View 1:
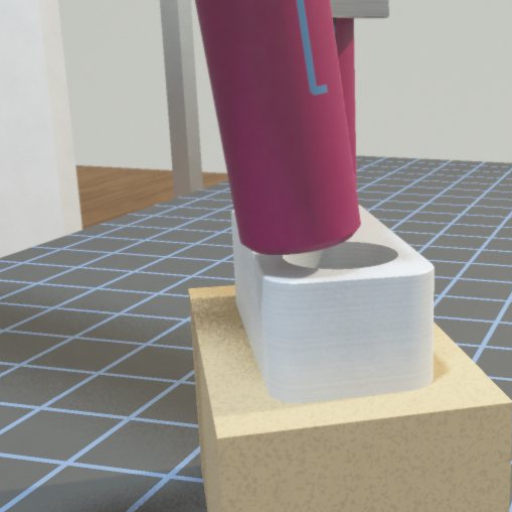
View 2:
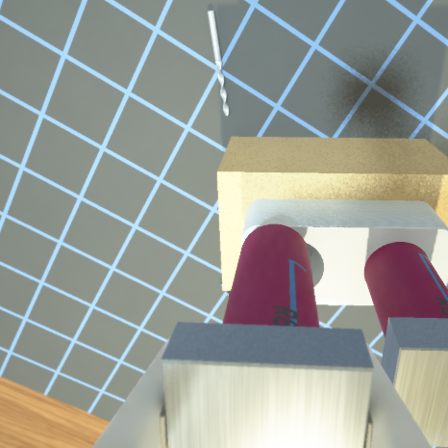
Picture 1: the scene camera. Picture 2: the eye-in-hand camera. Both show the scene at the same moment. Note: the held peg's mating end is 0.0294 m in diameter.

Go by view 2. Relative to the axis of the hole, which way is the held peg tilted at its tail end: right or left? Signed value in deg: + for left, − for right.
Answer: +0.6

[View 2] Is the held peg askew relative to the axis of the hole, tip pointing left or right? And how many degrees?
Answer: Right, 0.6°

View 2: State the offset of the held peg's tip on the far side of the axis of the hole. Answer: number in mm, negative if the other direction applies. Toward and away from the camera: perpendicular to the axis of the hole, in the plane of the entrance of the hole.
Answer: -11.4

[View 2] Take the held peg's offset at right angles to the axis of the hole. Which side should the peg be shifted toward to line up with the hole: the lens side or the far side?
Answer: the far side

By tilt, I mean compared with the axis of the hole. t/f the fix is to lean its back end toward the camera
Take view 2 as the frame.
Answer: false
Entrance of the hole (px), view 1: (340, 254)
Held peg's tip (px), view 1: (302, 239)
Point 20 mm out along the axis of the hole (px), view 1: (339, 177)
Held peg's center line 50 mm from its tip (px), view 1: (267, 26)
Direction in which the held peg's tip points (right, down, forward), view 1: [0.10, 0.94, 0.34]
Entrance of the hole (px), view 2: (291, 268)
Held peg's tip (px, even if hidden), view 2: (274, 254)
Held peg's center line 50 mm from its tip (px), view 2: (271, 316)
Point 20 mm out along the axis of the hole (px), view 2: (293, 294)
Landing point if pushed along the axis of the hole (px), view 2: (274, 247)
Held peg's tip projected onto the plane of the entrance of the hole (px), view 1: (303, 264)

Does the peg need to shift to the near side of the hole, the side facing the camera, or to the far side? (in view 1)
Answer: far

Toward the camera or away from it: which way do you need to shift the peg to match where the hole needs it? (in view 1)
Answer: Away
